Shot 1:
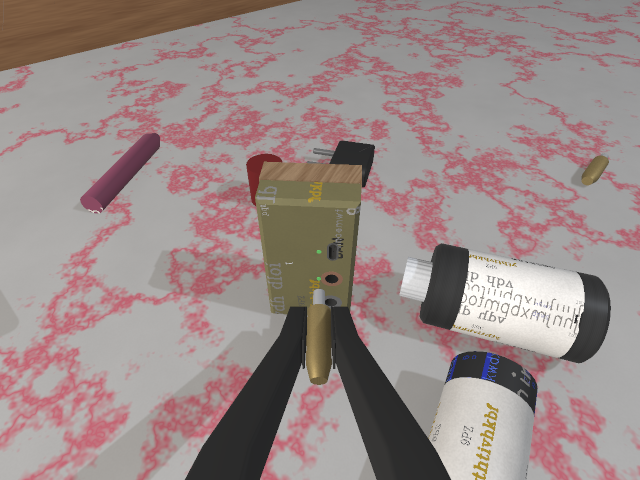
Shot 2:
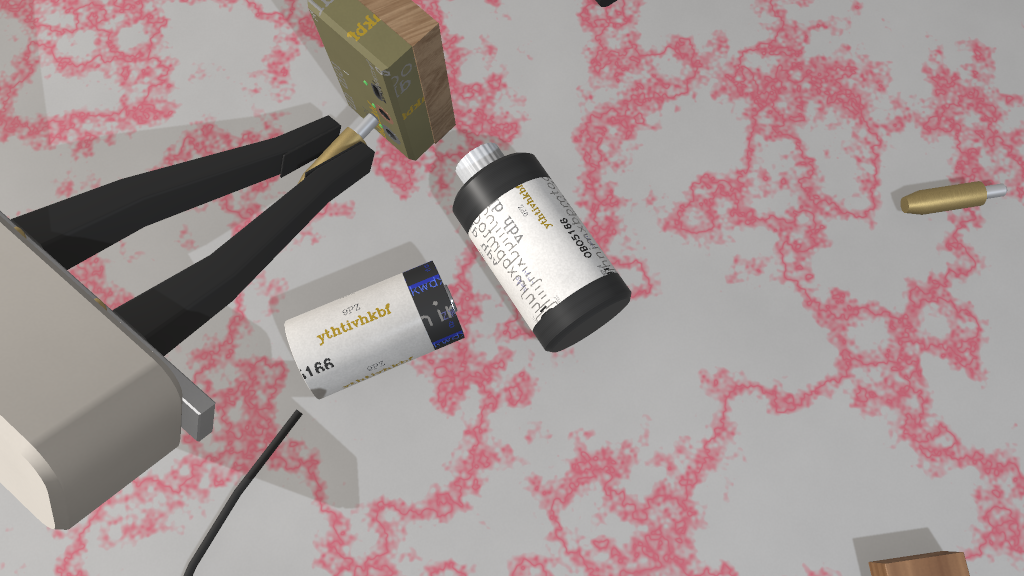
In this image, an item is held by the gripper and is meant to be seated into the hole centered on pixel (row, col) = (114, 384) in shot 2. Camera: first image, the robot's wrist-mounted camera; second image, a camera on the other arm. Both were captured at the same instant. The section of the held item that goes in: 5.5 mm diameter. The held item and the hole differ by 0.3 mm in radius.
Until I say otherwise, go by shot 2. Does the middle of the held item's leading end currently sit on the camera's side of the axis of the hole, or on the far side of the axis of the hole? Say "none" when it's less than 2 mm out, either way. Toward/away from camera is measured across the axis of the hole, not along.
far side
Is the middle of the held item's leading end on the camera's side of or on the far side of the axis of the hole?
far side
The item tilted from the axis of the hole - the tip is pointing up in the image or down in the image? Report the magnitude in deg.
up, 4°
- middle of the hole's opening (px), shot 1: [331, 278]
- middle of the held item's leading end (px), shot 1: [319, 291]
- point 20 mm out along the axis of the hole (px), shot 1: [329, 315]
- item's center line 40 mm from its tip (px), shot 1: [318, 371]
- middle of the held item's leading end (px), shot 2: [374, 116]
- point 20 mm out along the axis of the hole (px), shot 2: [348, 148]
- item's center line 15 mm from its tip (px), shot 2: [350, 143]
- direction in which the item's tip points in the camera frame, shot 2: [0.63, -0.75, 0.19]
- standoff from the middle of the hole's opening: 2 mm
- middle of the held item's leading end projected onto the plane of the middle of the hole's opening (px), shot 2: [377, 114]
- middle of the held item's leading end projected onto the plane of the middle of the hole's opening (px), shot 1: [319, 288]
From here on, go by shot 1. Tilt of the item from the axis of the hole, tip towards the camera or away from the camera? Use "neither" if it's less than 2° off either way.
neither
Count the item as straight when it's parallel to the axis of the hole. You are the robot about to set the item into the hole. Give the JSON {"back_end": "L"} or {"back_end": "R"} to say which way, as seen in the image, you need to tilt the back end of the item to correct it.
{"back_end": "L"}
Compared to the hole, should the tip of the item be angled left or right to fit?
Right.
